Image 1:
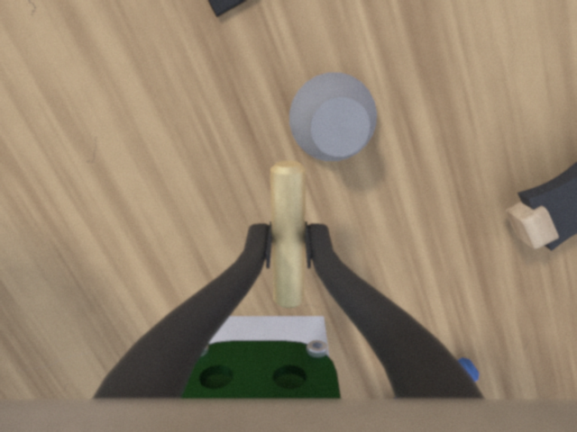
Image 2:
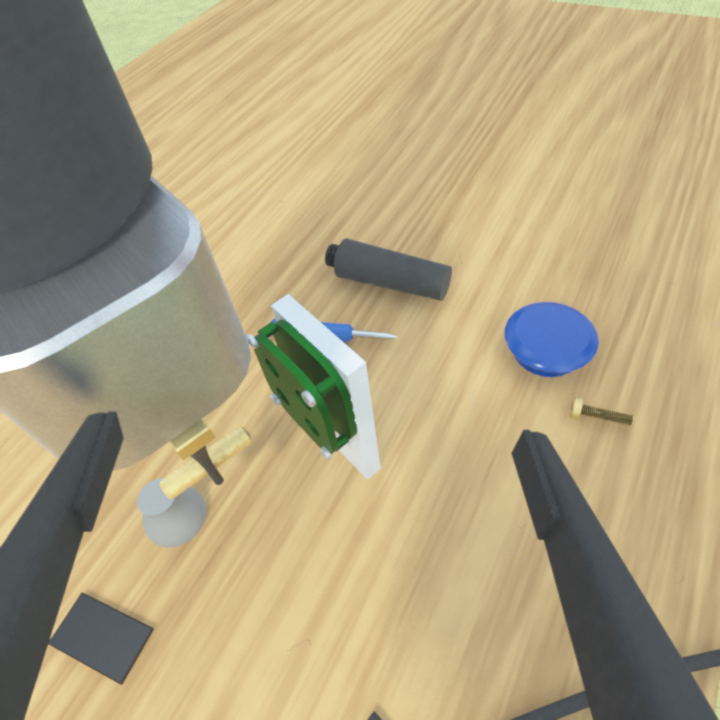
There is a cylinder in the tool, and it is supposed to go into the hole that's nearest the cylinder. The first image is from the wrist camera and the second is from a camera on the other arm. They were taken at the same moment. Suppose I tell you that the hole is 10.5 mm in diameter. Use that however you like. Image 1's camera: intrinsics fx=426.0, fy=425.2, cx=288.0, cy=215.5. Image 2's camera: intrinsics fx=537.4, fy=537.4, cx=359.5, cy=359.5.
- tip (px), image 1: (288, 301)
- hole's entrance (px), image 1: (289, 376)
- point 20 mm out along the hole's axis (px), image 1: (289, 320)
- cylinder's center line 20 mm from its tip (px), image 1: (288, 242)
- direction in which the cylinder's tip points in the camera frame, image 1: [0.00, 0.92, 0.39]
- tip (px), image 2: (247, 433)
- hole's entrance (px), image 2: (282, 396)
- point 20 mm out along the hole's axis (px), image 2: (247, 422)
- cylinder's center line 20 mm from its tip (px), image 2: (210, 459)
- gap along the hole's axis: 21.9 mm
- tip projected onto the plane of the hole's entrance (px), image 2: (286, 404)
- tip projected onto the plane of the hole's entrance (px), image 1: (288, 361)

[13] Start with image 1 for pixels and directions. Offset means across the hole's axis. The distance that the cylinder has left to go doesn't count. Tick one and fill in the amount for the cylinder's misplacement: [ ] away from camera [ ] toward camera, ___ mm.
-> Away from camera, 6.8 mm

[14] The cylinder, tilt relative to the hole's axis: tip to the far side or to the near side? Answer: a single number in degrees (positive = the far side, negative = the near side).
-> 3

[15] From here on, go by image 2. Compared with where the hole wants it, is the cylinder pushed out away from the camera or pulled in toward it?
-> Pushed out
